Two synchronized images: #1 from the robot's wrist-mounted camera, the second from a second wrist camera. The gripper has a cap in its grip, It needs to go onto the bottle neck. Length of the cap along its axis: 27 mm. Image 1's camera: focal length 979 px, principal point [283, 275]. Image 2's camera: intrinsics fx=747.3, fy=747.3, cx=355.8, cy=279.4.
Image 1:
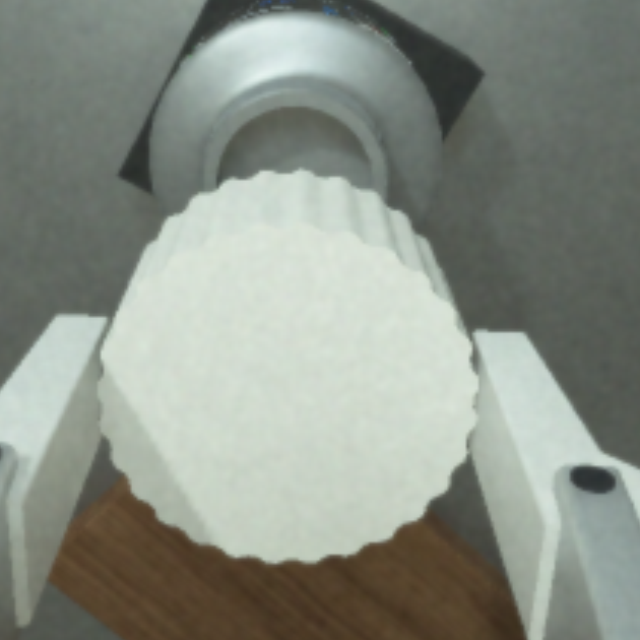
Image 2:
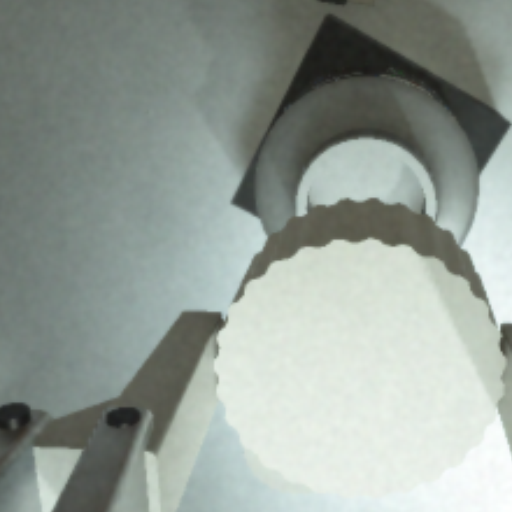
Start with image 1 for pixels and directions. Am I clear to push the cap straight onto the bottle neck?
Yes. It's lined up and straight, so guide it straight on.
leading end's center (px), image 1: [288, 326]
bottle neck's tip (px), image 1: [294, 184]
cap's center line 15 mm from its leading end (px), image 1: [287, 366]
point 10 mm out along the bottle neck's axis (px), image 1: [294, 195]
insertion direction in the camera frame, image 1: [0.02, -0.36, 0.93]
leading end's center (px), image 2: [362, 317]
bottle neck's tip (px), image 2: [366, 208]
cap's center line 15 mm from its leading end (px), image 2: [360, 348]
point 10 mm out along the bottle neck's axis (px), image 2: [365, 217]
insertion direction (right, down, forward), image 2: [0.02, -0.36, 0.93]
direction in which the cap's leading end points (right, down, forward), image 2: [0.03, -0.36, 0.93]
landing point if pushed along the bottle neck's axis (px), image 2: [366, 208]
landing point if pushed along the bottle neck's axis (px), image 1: [294, 183]
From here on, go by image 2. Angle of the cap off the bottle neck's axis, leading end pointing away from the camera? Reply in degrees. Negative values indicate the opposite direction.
-0.1
